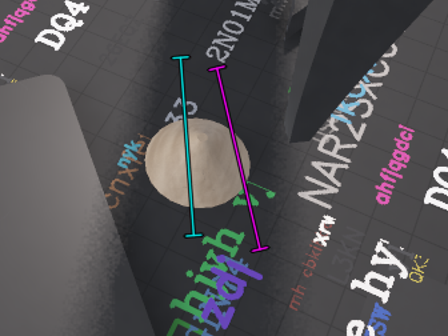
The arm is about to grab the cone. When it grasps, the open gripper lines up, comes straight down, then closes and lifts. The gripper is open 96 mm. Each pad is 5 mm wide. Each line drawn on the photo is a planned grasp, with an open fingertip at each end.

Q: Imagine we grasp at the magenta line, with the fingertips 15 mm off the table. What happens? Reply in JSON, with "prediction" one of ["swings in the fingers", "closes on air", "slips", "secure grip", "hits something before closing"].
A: {"prediction": "closes on air"}
